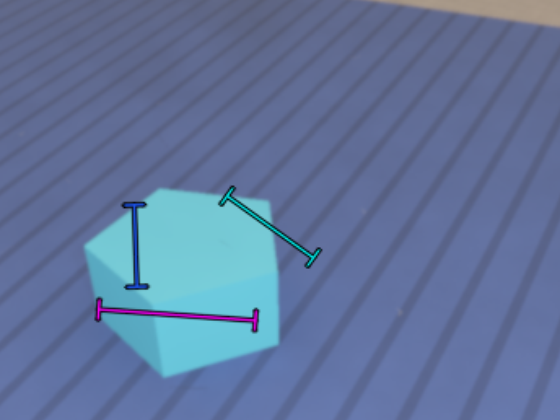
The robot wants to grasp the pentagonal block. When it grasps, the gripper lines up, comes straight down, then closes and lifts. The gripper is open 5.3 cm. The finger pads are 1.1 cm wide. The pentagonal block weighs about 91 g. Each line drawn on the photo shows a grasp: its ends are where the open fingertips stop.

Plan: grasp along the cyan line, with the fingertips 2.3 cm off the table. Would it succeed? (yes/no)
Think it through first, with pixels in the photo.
Open fingertips: [227, 196] and [313, 257]
Way in: clear.
The fingers overlap it by 0.9 cm from their tips.
They meet a corner or a slope.
That's too steep for friction to hold.
Answer: no
